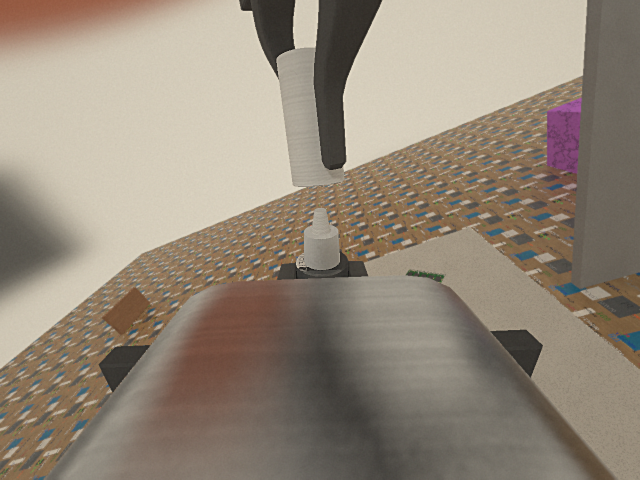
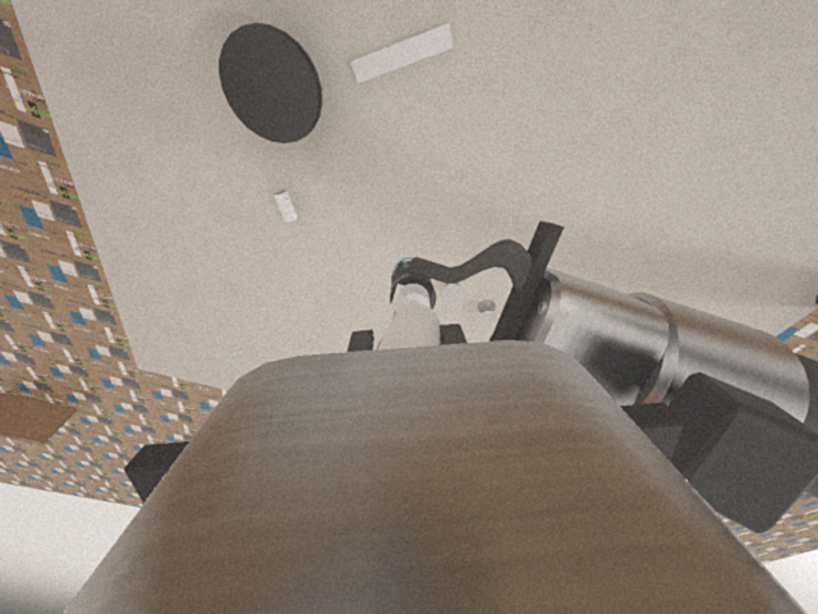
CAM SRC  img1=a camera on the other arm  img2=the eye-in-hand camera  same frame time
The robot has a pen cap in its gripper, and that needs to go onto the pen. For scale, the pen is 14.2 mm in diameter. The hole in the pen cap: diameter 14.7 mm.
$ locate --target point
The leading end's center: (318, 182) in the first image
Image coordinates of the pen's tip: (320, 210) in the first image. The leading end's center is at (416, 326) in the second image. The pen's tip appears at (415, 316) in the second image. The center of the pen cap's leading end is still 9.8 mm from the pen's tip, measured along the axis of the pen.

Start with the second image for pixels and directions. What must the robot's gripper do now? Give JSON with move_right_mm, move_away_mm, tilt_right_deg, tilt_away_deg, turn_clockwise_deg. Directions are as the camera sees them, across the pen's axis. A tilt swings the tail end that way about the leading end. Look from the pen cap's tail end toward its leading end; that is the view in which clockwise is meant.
{"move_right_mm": 0.1, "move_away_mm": -0.2, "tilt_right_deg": 10, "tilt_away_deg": 1, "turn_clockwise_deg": 0}
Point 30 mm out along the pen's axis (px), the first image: (316, 116)
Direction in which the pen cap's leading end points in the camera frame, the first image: [0.09, 0.94, 0.33]
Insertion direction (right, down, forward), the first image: [0.02, 0.88, 0.48]
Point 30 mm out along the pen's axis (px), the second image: (420, 352)
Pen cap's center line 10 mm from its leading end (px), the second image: (412, 338)
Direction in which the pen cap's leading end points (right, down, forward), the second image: [0.11, -0.34, 0.93]
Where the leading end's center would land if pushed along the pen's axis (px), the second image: (415, 316)
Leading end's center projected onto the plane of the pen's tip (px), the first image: (319, 210)
